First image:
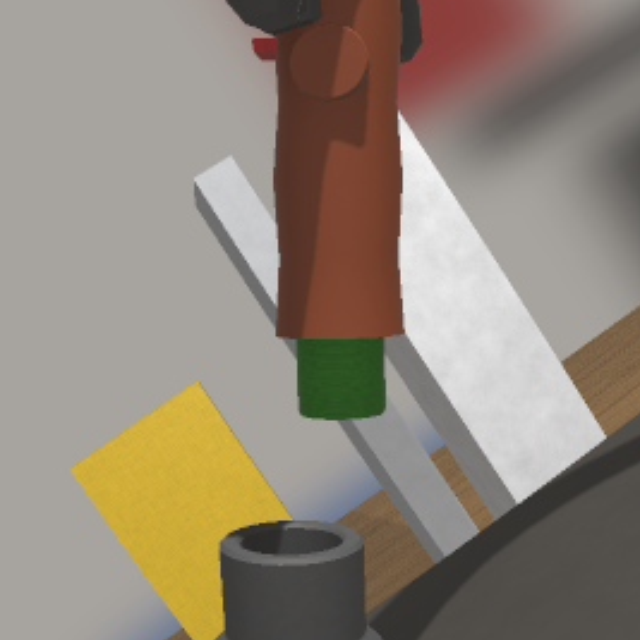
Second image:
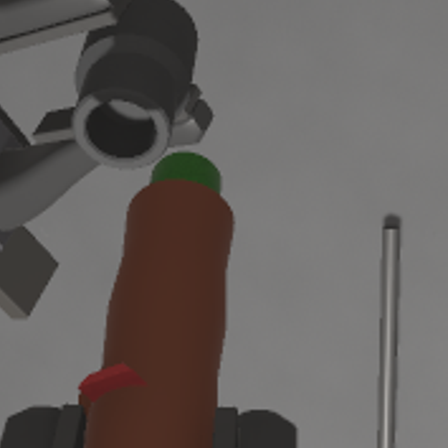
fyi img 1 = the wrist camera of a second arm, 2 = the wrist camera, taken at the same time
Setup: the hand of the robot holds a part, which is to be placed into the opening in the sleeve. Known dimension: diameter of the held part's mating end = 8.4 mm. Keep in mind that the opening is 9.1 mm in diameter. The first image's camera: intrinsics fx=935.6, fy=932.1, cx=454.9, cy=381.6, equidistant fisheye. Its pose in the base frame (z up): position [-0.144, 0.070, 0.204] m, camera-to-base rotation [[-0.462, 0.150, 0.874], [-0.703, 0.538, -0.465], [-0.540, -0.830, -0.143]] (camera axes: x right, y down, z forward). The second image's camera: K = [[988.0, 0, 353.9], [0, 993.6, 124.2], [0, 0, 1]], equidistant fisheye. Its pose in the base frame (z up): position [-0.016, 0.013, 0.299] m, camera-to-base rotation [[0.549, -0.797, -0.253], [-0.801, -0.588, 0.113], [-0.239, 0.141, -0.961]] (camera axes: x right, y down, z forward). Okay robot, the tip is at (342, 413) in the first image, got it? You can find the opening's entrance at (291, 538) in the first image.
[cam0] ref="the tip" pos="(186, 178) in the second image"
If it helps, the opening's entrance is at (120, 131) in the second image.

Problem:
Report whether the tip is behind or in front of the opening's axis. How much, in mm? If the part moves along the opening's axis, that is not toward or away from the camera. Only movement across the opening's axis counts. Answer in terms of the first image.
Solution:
Behind, 8 mm
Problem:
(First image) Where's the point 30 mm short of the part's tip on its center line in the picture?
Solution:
(337, 98)
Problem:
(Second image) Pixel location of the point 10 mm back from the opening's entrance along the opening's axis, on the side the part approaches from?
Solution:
(108, 183)
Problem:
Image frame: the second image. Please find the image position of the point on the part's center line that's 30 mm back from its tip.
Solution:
(159, 379)
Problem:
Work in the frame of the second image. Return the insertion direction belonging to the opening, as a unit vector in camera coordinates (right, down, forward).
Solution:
[-0.04, -0.60, 0.80]
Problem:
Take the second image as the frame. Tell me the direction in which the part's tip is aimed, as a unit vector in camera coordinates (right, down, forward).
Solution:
[-0.04, -0.60, 0.80]
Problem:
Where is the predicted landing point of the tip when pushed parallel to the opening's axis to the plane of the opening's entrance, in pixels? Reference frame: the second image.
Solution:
(194, 126)
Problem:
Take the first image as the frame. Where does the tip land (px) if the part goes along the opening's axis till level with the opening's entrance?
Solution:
(344, 513)
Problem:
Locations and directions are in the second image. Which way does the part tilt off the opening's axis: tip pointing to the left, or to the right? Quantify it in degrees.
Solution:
0°
